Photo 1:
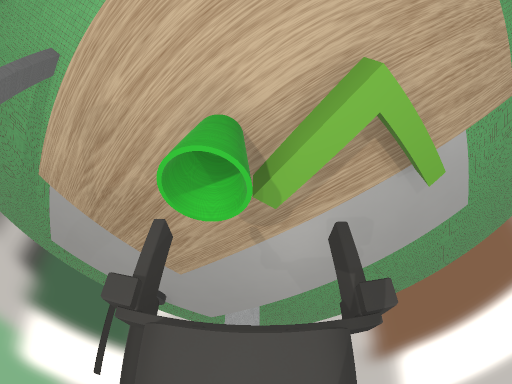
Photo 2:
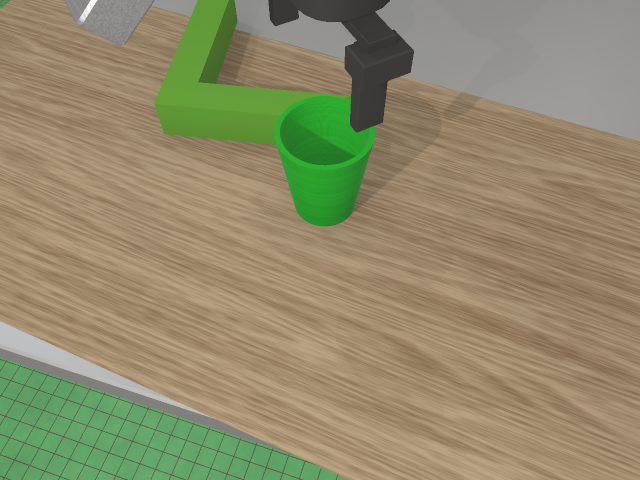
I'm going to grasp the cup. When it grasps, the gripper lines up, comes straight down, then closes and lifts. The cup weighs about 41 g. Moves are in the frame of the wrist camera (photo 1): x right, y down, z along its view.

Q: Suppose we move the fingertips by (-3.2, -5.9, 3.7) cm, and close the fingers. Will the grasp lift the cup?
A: Yes
